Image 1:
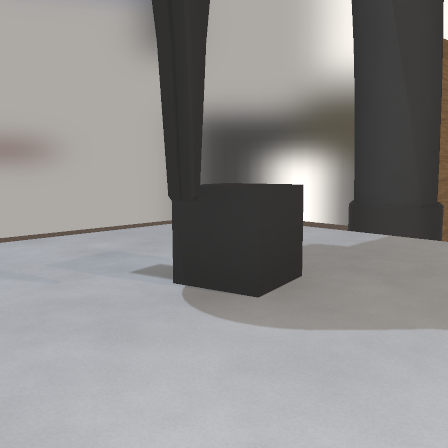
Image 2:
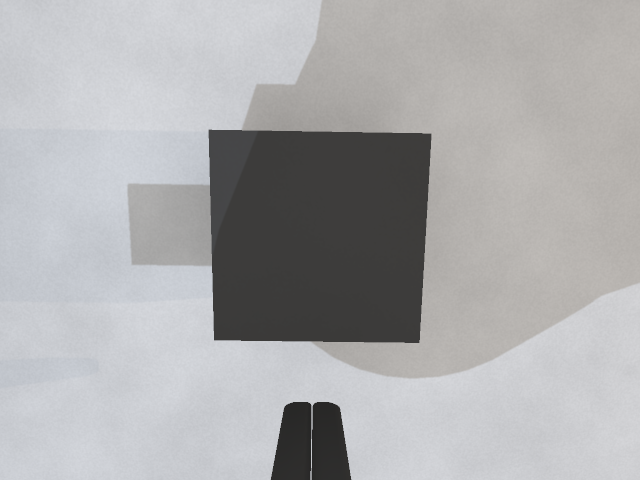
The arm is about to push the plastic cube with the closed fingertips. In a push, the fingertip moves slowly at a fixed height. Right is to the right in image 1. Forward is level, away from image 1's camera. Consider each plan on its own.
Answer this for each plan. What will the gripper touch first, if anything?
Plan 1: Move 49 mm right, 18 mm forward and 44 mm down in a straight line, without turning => The plastic cube
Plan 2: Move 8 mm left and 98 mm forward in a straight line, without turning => The plastic cube
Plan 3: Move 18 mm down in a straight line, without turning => Nothing
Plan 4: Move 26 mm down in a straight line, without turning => Nothing
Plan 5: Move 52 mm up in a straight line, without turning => Nothing
